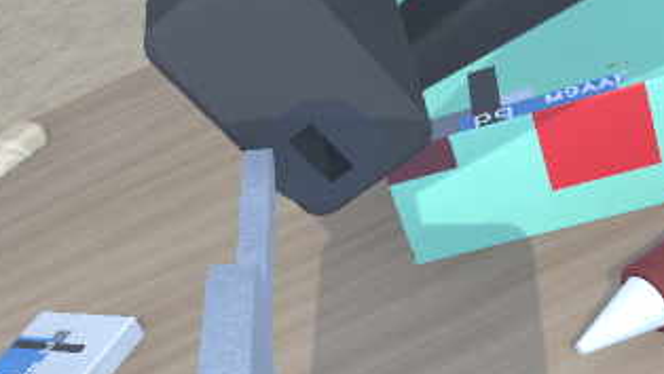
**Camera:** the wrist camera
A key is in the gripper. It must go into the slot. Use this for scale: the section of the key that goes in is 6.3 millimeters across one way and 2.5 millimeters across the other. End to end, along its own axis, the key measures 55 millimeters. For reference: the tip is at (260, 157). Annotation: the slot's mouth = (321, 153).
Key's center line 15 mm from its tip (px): (256, 255)
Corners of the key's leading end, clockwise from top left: (246, 150), (272, 148), (274, 164), (248, 166)
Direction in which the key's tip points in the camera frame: [0.03, -0.67, 0.74]
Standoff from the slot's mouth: 1.2 mm
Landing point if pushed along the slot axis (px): (260, 150)
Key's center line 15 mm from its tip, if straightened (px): (267, 247)

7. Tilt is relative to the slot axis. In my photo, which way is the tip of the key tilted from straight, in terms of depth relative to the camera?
Toward the camera

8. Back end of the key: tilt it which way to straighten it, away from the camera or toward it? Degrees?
Toward the camera, 3°

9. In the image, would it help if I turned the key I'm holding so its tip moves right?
No

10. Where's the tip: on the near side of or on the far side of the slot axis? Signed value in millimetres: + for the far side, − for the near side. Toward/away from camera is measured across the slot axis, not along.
-1.1

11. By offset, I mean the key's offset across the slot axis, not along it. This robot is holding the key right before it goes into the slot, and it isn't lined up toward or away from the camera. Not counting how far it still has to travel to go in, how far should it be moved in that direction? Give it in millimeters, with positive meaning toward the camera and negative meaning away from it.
-1.1 mm

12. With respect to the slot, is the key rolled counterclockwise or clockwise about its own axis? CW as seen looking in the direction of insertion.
Clockwise

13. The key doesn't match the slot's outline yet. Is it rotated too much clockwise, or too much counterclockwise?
It's rotated too much clockwise.
